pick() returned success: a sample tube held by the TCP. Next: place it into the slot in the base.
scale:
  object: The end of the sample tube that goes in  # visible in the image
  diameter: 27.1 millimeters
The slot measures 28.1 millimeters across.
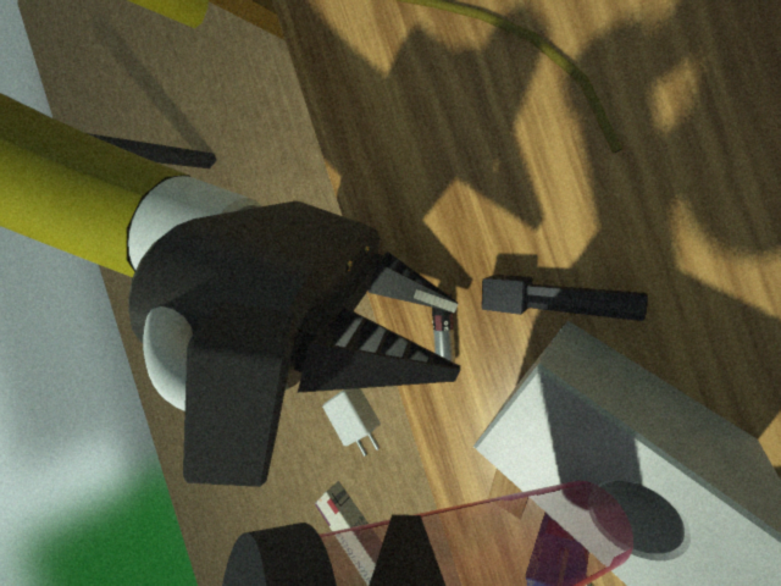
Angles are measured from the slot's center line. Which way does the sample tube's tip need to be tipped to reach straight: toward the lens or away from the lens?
Toward the lens, by 21°.
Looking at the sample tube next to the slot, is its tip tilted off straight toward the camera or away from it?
Its tip is tilted off away from the camera.
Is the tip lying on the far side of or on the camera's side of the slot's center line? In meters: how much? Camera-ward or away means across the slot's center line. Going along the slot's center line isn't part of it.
0.000 m
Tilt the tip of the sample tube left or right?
Left
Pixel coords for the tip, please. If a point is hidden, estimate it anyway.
[592, 521]
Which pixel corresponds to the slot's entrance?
[635, 519]
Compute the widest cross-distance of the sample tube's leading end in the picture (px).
87
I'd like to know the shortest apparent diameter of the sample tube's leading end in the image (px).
57
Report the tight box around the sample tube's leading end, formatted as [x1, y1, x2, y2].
[560, 484, 630, 562]
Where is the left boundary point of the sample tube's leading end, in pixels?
[560, 505]
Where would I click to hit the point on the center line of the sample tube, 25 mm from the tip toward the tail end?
[556, 534]
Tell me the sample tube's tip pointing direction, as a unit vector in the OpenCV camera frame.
[0.81, 0.20, 0.55]
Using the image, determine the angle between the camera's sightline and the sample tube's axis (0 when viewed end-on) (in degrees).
29
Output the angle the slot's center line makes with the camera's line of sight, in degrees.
39
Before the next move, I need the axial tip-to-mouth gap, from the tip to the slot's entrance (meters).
0.009
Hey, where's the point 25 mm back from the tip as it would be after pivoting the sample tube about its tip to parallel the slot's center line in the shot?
[584, 578]
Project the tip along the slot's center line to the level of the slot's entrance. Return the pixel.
[594, 505]
